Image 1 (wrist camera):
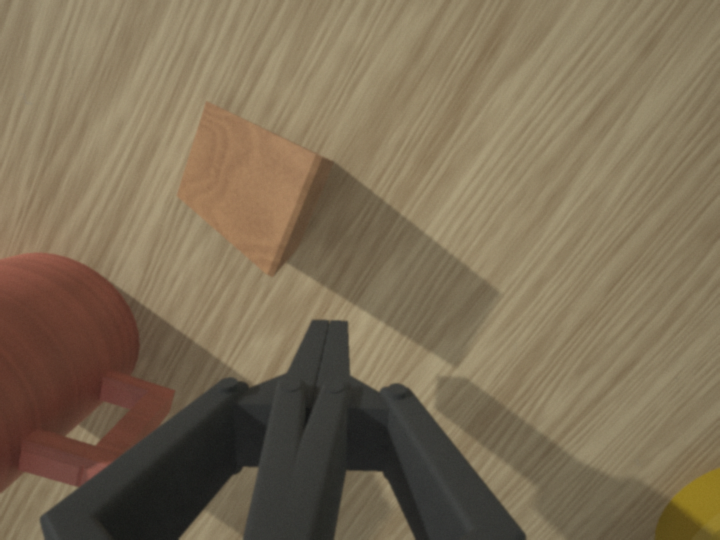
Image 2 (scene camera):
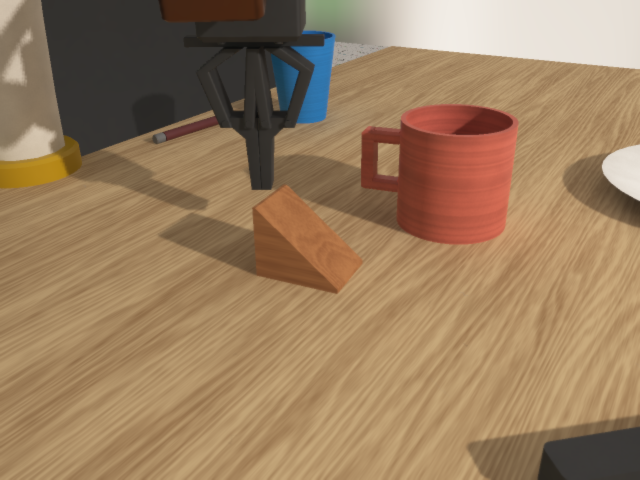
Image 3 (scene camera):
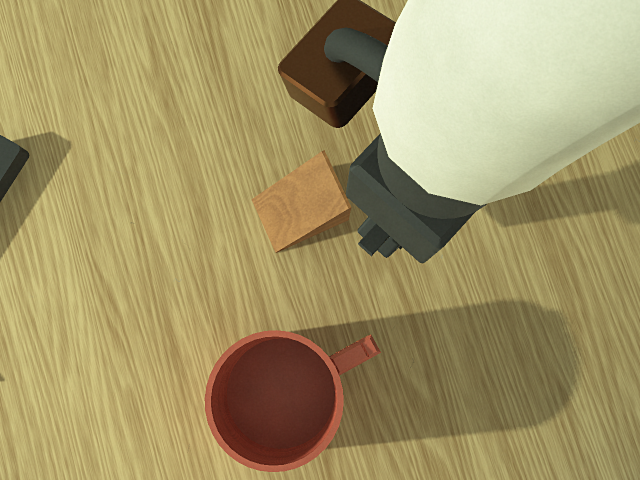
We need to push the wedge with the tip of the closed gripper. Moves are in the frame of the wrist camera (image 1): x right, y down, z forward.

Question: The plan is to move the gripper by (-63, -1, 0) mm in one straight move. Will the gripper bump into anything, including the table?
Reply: No.

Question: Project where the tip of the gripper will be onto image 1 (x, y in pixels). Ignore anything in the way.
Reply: (161, 339)

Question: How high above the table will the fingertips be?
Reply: 34 mm
